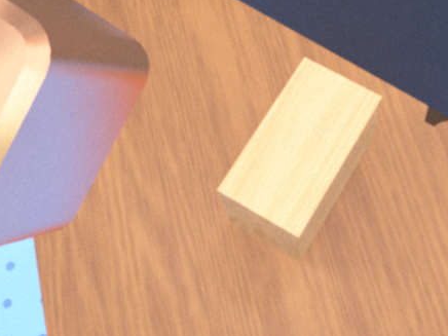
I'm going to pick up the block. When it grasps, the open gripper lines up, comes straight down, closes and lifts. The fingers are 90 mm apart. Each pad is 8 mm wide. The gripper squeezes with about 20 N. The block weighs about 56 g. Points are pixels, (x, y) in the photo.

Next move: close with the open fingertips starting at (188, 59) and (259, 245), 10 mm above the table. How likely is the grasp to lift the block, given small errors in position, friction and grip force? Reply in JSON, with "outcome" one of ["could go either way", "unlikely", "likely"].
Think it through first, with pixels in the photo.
Way in: a finger hits the block at (266, 218).
Answer: {"outcome": "unlikely"}
